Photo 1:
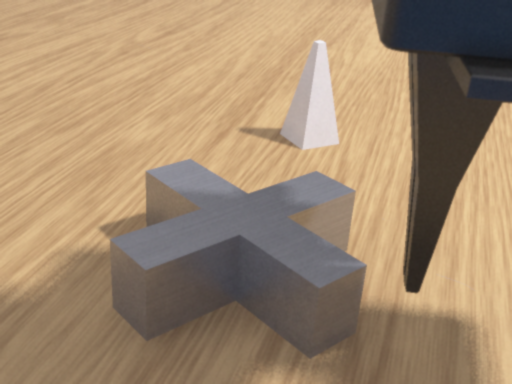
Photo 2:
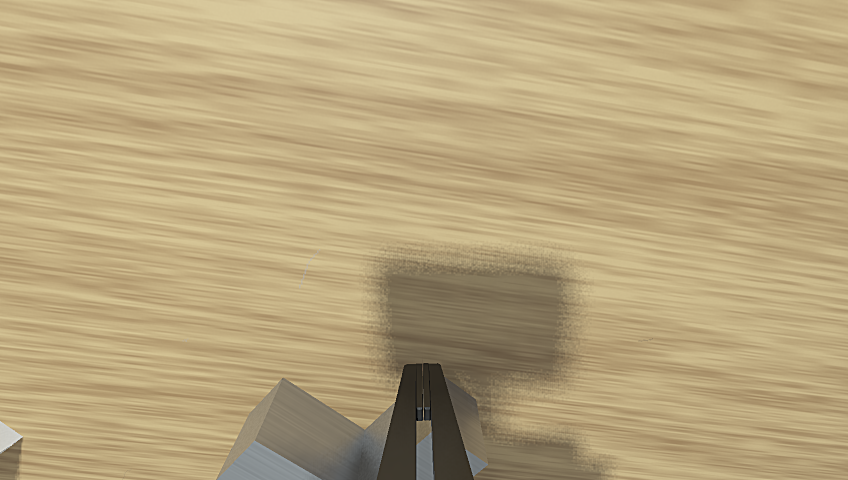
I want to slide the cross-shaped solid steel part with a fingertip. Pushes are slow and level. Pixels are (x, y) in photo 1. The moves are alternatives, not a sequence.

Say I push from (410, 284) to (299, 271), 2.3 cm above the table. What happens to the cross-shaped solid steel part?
It slides, and turns clockwise by about 15° (seen from above).

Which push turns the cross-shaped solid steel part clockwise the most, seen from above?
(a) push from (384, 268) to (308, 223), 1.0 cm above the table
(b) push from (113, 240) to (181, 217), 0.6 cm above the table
(b)

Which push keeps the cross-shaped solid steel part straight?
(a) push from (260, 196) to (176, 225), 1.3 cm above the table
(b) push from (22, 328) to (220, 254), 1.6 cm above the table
(b)

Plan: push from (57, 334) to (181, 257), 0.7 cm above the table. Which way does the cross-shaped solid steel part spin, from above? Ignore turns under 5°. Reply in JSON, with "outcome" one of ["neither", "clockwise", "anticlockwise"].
{"outcome": "clockwise"}

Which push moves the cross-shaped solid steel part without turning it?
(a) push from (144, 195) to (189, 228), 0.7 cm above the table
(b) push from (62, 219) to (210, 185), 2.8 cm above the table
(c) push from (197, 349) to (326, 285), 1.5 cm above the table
(a)

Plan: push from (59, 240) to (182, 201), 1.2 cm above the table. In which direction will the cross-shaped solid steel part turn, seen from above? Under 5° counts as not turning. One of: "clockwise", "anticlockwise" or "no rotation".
clockwise
